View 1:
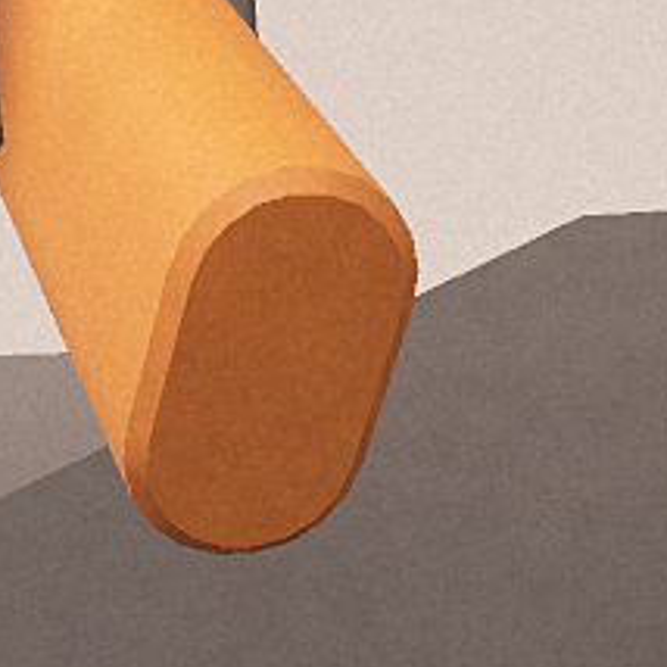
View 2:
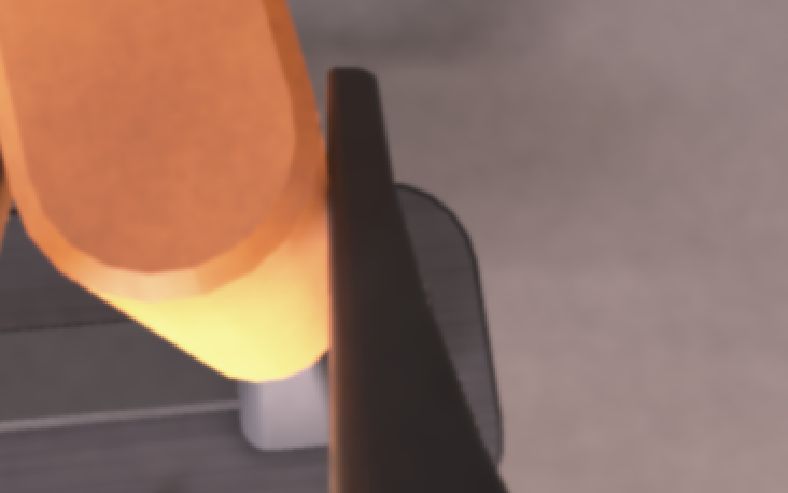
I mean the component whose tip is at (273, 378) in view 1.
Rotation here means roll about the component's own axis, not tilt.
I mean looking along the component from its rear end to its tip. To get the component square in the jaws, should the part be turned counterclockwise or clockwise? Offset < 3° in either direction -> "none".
clockwise
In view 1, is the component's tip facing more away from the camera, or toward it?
toward
